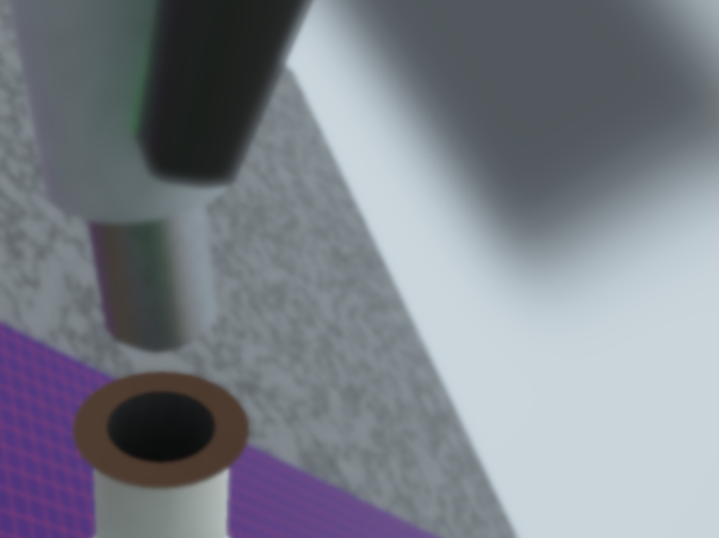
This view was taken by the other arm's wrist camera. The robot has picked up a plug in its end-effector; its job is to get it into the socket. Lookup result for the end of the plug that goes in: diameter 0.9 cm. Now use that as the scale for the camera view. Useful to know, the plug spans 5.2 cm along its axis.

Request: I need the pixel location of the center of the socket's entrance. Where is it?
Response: (161, 425)
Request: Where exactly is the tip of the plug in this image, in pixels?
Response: (162, 328)
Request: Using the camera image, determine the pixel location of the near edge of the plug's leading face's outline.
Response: (163, 352)
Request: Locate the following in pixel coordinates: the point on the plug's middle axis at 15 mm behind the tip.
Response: (139, 161)
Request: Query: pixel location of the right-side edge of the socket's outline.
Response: (215, 425)
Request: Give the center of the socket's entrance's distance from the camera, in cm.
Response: 9.4 cm
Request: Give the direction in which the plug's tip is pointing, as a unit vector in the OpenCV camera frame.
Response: [0.11, 0.89, 0.44]
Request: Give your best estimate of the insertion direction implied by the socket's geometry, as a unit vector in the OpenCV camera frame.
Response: [-0.01, 0.91, 0.42]
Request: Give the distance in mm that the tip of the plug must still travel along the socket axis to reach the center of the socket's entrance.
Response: 12.1 mm
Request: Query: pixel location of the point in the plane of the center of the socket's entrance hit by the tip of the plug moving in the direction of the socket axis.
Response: (162, 447)
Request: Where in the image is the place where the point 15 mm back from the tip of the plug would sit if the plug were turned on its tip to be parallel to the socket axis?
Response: (163, 158)
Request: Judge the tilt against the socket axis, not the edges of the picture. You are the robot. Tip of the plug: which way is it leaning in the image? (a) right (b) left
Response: a
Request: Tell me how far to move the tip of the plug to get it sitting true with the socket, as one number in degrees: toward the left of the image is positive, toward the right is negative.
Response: 7°
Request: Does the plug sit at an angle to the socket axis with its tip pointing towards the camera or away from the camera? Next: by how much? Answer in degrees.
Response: 1° away
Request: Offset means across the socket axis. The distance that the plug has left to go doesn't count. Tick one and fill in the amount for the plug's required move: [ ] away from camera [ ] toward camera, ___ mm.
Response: Away from camera, 2.8 mm
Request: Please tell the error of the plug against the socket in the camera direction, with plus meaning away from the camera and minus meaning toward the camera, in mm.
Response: -2.8 mm
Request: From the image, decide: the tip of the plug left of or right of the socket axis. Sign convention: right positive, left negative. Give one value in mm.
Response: 0.1
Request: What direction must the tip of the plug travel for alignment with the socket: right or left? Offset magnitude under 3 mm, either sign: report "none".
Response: none
